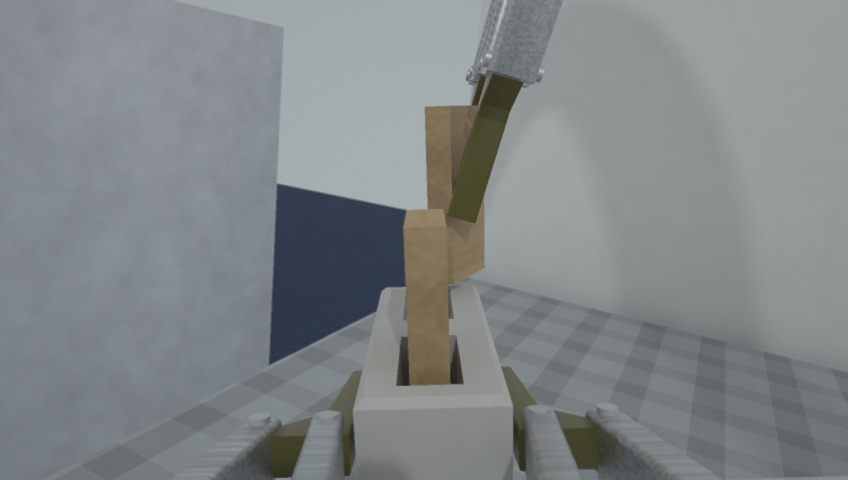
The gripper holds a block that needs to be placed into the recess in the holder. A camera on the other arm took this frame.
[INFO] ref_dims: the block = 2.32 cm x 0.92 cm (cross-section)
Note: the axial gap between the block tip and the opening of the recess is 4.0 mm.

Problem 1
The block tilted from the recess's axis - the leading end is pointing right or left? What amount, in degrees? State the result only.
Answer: 0°
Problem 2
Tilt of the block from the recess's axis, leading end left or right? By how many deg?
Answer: 0°
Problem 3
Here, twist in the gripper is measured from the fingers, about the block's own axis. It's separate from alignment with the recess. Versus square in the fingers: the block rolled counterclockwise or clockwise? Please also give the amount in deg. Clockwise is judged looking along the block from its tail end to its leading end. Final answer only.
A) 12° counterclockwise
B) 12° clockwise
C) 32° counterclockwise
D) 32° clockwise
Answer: D
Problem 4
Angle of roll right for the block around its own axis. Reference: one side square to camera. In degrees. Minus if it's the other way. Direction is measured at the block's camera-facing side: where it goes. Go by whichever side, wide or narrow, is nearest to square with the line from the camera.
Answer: -29
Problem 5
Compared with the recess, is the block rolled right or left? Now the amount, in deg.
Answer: Left, 32°
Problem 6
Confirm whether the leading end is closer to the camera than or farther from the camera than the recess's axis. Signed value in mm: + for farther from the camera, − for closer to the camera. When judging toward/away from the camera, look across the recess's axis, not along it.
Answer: 19.3
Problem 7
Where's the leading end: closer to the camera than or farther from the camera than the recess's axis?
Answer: Farther
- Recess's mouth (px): (428, 303)
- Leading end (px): (458, 274)
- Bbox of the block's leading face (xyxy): [429, 264, 484, 284]
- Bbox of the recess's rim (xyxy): [402, 289, 454, 320]
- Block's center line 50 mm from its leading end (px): (455, 128)
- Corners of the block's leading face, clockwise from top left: (429, 281), (462, 264), (484, 267), (453, 284)
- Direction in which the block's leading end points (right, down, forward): [0.03, 0.98, 0.21]
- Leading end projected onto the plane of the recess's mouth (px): (458, 285)
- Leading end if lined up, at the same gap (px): (427, 291)
